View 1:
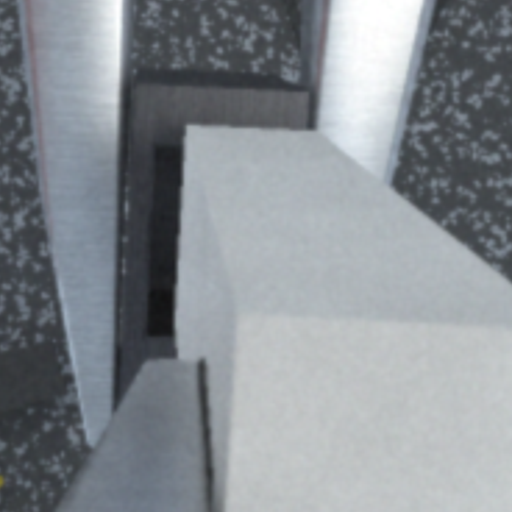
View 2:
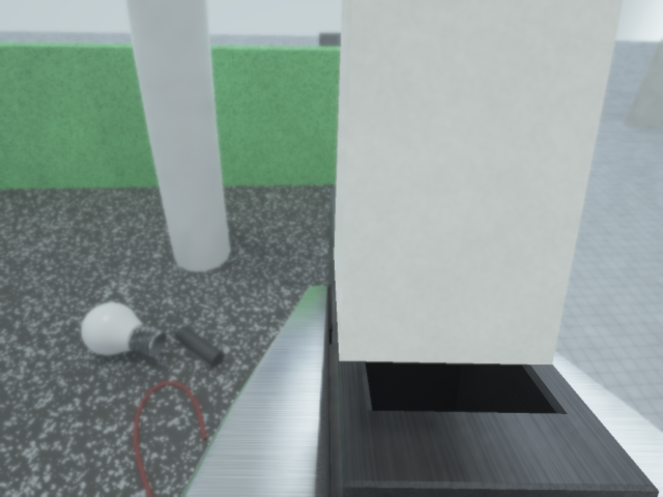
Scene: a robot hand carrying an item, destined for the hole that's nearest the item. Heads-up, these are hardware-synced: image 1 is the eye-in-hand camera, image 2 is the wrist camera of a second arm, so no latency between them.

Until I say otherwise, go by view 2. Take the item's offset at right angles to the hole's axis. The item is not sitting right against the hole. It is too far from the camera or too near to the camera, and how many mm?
Too near to the camera, by 7.2 mm.
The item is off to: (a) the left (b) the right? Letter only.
a
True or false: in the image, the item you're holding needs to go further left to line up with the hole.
False
